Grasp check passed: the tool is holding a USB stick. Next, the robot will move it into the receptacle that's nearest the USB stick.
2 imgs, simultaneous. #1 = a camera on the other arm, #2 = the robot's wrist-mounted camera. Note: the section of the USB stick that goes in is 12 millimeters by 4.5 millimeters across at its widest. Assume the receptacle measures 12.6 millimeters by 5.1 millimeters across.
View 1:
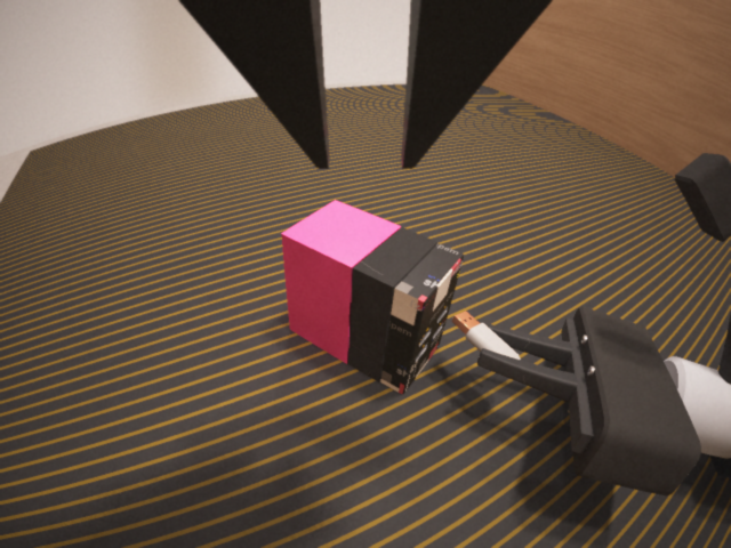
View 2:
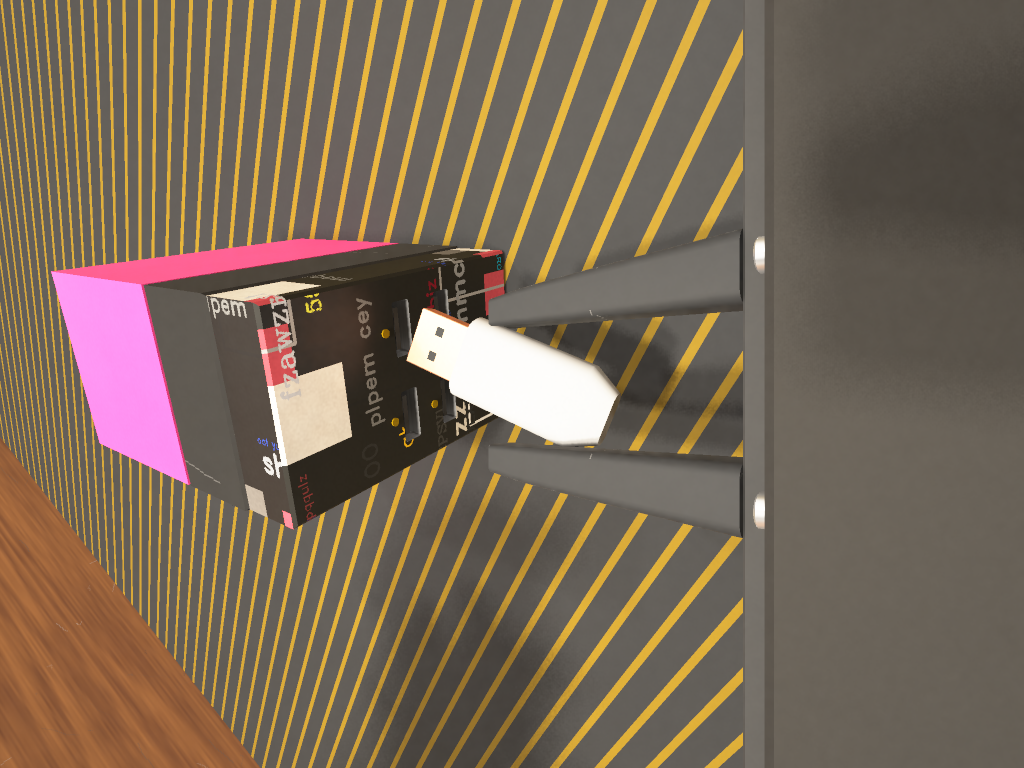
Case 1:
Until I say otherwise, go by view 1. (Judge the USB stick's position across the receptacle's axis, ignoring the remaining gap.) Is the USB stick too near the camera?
Yes
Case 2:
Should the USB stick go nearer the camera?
No
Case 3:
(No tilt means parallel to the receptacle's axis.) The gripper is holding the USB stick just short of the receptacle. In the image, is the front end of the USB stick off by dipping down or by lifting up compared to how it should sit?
up
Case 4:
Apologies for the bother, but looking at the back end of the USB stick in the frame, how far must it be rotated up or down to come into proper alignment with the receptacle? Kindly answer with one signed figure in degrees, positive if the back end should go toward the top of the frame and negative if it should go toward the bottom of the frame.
+16°
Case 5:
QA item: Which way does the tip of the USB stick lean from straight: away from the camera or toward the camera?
The tip leans 8° away from the camera.
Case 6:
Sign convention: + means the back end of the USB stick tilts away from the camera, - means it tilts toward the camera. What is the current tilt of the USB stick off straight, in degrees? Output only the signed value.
-8
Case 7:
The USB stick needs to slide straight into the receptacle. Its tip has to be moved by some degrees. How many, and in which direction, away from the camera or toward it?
8 degrees, toward the camera.
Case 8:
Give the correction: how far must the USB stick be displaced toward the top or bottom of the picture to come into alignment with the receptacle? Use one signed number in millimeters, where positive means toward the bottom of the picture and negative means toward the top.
+3.0 mm
